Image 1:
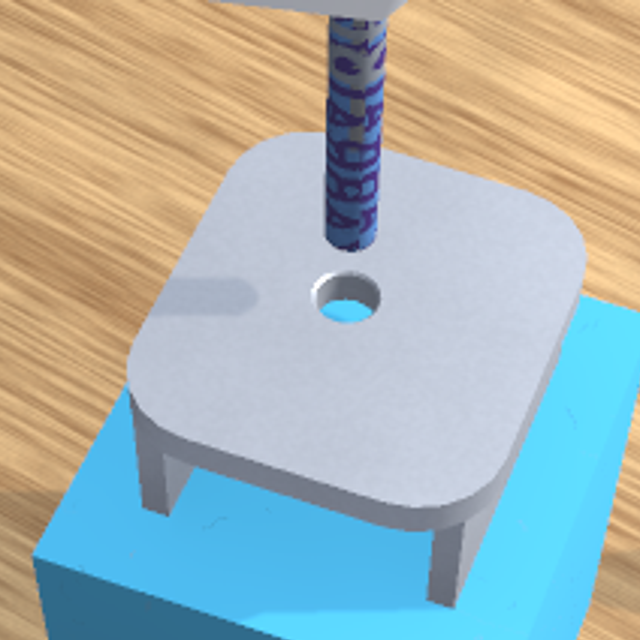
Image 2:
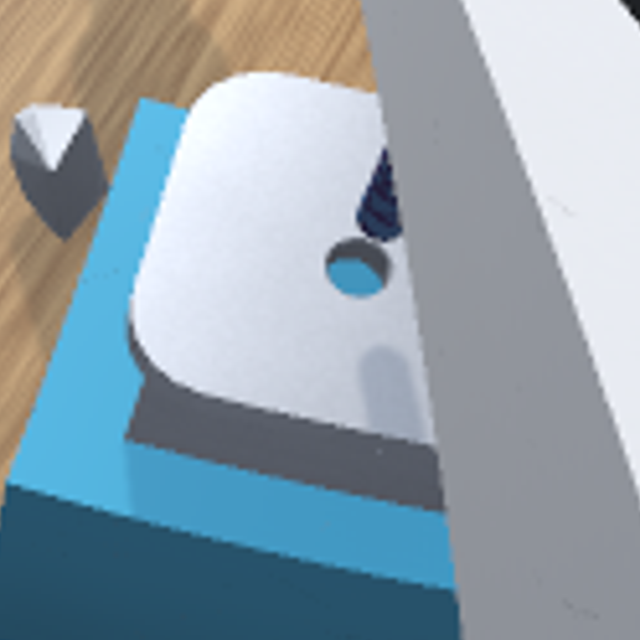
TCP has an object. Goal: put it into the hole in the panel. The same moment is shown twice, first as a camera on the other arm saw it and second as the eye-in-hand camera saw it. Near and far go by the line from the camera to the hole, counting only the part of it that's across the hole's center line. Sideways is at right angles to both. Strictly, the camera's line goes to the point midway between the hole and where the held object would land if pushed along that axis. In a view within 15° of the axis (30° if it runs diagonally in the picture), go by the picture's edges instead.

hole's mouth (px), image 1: (346,296)
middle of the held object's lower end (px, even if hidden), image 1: (350,237)
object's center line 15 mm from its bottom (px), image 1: (354,118)
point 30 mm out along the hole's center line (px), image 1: (354,60)
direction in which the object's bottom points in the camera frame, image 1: [-0.05, 0.47, 0.88]
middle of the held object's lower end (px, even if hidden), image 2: (380,222)
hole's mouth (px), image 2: (359,267)
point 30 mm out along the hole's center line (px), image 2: (440,91)
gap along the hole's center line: 8.4 mm
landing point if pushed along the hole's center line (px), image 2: (359,266)
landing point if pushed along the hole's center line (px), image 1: (348,296)
